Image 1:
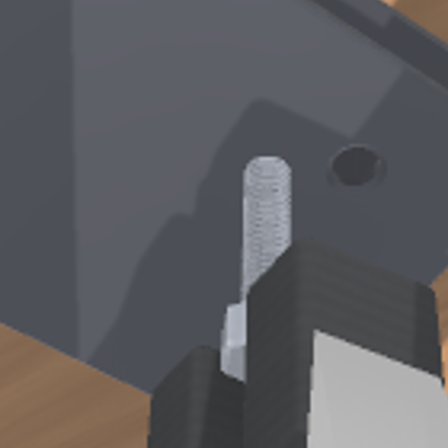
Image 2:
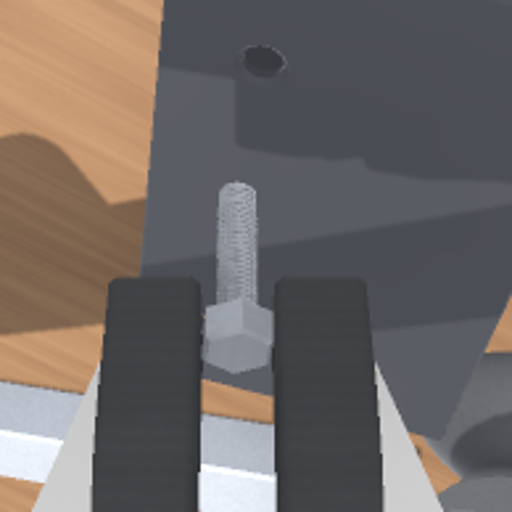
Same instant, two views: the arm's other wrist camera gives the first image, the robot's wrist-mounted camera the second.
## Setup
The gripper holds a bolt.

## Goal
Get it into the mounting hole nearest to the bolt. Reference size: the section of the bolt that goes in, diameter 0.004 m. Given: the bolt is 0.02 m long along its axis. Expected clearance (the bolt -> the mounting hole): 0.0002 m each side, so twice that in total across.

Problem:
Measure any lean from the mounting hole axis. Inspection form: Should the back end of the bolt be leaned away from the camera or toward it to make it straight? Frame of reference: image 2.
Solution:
The back end should be leaned 3.5° away from the camera.
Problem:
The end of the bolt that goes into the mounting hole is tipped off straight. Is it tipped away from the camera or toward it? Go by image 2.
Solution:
away
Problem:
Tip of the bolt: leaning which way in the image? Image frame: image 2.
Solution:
Left
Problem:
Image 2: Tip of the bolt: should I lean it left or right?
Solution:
Right.
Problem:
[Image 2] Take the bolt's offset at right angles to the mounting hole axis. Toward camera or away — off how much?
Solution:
10.8 mm away from the camera.
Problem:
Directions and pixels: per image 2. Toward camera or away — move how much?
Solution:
10.8 mm toward the camera.
